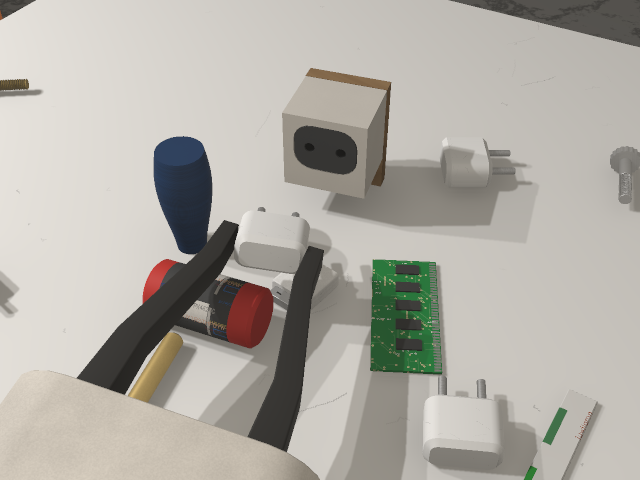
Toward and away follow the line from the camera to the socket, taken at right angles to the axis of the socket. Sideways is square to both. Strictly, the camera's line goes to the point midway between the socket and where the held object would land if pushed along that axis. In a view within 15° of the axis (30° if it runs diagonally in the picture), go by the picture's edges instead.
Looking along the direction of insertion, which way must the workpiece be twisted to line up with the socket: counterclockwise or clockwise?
counterclockwise
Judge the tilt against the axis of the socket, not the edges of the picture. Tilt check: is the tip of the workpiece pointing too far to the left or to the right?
left
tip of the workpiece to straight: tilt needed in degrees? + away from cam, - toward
-16°
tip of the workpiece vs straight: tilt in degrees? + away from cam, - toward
+16°
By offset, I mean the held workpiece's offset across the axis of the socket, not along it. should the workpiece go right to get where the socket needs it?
yes
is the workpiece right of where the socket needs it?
no
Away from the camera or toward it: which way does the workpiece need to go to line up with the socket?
toward
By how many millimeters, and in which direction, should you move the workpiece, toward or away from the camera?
16 mm toward the camera
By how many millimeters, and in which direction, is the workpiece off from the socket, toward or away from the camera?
16 mm away from the camera
